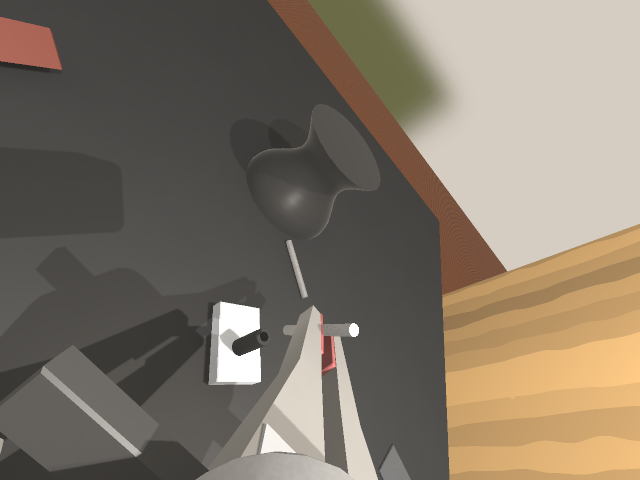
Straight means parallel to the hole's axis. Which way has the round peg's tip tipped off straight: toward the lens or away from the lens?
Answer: Away from the lens, by 14°.

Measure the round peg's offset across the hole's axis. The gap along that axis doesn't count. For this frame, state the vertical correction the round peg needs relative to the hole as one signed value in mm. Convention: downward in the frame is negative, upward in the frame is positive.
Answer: +1.9 mm

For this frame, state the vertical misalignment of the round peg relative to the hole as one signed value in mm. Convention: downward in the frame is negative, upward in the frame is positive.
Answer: -1.9 mm

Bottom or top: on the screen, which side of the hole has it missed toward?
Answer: bottom

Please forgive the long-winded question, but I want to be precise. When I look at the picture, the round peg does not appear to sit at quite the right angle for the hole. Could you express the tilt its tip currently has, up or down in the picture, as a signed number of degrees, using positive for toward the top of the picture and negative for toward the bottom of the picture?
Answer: +11°

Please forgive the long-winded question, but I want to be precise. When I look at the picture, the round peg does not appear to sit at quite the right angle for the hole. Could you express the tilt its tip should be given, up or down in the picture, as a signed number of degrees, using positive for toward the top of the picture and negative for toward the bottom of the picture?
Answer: -11°
